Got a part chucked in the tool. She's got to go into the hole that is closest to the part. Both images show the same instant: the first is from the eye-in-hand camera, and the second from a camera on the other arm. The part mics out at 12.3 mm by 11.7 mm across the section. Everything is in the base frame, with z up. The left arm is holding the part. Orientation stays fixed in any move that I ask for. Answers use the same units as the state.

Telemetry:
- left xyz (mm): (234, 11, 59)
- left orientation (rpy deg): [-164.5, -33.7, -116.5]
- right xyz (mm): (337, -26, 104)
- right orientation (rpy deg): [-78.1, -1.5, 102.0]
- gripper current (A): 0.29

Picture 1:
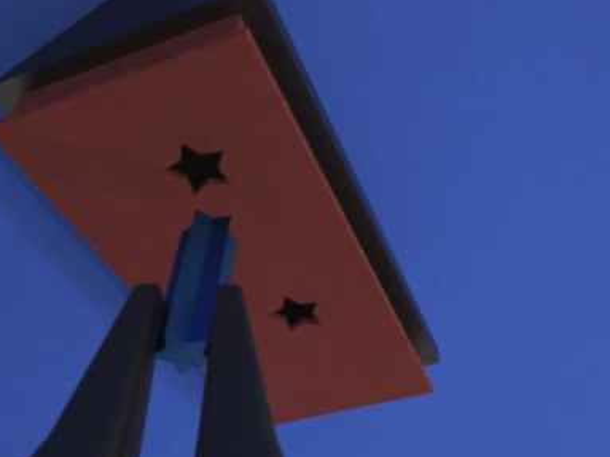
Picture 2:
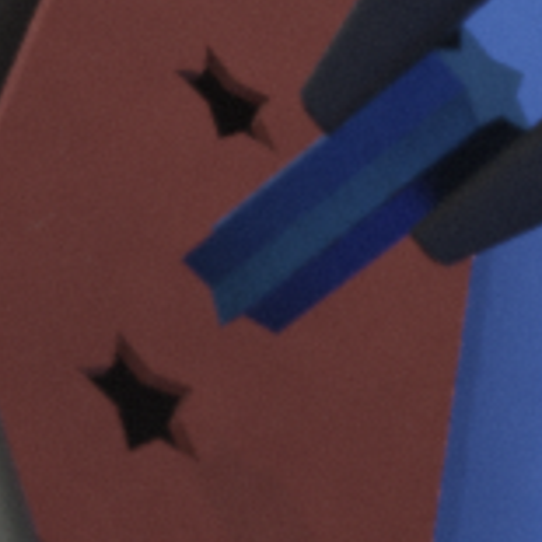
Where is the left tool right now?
(234, 11, 59)
